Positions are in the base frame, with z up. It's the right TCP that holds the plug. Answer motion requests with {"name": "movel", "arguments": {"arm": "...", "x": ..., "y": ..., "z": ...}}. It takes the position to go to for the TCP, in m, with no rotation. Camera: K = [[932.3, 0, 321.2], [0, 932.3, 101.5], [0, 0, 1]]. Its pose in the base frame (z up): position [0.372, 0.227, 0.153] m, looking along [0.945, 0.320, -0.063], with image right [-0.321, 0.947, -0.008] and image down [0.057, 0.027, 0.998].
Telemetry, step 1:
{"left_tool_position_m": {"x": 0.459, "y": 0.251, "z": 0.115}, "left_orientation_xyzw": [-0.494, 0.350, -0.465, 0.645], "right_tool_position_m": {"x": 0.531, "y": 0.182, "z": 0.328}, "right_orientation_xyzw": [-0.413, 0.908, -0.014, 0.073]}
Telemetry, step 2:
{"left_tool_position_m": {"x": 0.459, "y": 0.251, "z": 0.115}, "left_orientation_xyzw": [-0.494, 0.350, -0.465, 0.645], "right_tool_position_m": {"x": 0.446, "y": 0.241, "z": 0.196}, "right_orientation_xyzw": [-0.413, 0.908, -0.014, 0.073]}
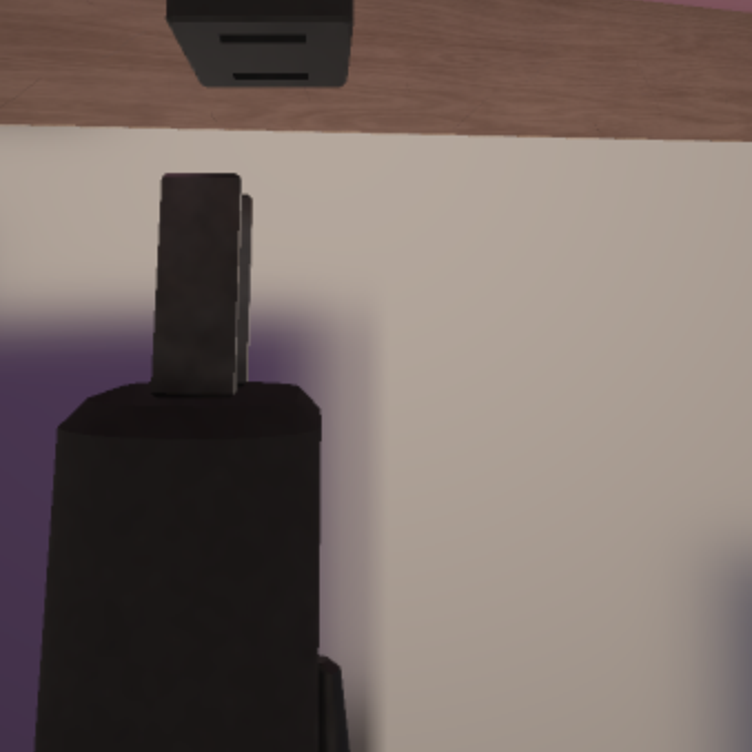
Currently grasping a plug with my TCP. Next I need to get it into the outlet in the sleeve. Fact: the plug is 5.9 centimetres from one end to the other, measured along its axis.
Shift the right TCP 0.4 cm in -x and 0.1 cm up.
{"name": "movel", "arguments": {"arm": "right", "x": 0.442, "y": 0.241, "z": 0.197}}
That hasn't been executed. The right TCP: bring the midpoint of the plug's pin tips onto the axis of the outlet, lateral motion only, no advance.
{"name": "movel", "arguments": {"arm": "right", "x": 0.443, "y": 0.245, "z": 0.196}}
